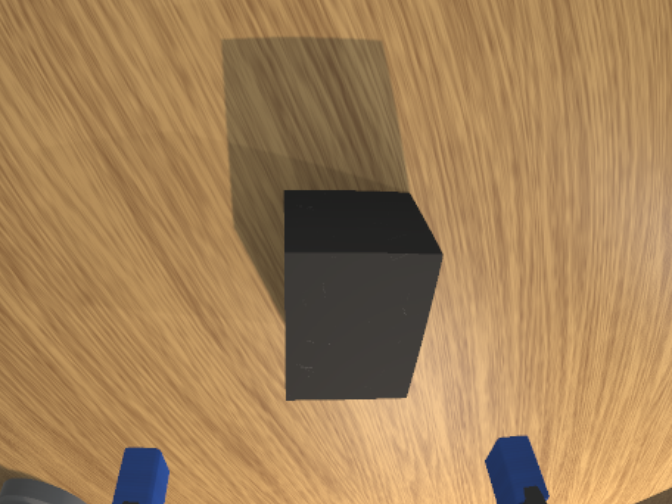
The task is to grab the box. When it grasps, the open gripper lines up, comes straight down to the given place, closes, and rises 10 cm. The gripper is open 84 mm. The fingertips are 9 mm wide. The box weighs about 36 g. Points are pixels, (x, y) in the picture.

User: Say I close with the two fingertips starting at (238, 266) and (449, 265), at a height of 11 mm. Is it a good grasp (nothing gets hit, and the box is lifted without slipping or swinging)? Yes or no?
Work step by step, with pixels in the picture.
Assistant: Way in: clear.
The fingers overlap it by 34 mm from their tips.
Width at the pads: 48 mm
Once gripped, the pads press on it head-on.
Weight: about 36 g
Center of mass: (348, 296), 7 mm horizontally from the middle of where it's gripped
The pads can hold that.
Answer: Yes
